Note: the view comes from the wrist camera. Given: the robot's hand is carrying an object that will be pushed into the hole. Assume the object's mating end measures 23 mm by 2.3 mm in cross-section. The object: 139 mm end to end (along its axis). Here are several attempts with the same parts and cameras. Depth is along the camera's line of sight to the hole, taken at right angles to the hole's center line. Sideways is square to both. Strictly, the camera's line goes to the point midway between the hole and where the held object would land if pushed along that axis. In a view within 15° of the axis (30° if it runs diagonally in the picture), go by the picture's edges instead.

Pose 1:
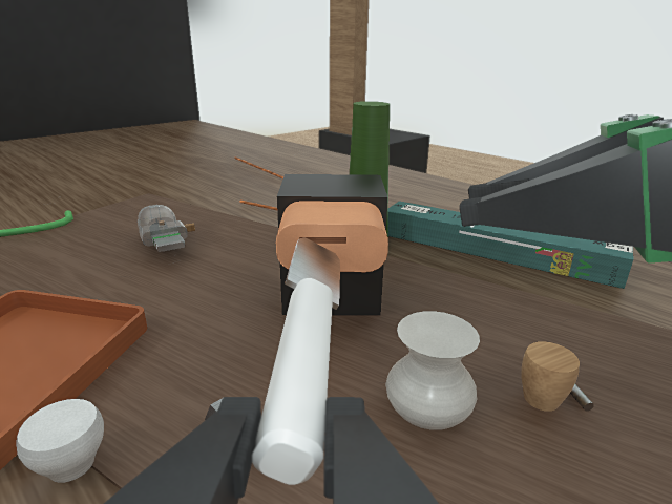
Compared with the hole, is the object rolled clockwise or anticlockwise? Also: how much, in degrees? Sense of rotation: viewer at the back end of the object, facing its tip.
clockwise, 28 deg
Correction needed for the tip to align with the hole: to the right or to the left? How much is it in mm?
right, 1.5 mm
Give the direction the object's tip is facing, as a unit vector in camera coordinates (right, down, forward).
[0.01, -0.37, 0.93]
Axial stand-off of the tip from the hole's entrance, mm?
4.0 mm

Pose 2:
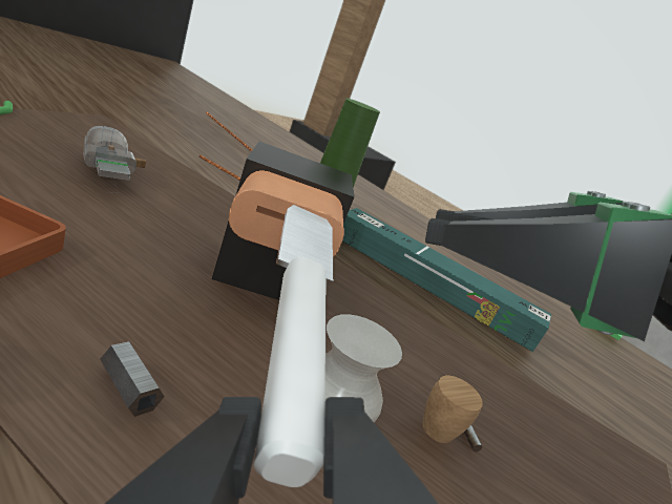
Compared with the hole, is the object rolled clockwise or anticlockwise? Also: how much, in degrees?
clockwise, 6 deg
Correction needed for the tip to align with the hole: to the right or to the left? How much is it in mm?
left, 13.8 mm
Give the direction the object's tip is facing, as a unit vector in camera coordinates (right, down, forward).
[-0.02, -0.50, 0.87]
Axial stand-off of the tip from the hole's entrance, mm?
2.7 mm

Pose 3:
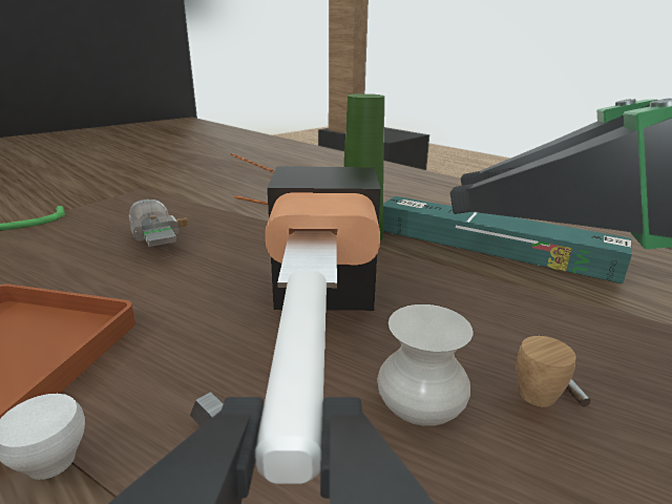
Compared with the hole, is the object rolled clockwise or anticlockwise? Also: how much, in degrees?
0 deg
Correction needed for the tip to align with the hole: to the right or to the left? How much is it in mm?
0.0 mm
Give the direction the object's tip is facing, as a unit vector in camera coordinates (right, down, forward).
[-0.01, -0.42, 0.91]
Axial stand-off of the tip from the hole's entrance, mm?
0.2 mm

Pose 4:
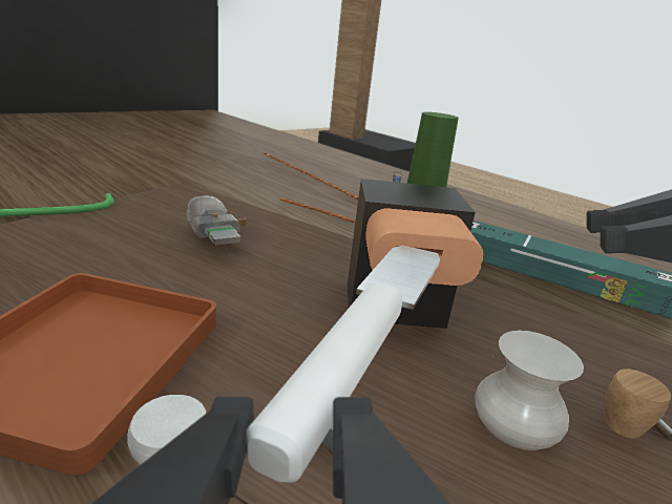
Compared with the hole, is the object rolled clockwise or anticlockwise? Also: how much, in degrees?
anticlockwise, 2 deg
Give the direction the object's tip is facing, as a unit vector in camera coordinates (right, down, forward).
[0.40, -0.35, 0.85]
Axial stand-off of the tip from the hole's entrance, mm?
10.5 mm
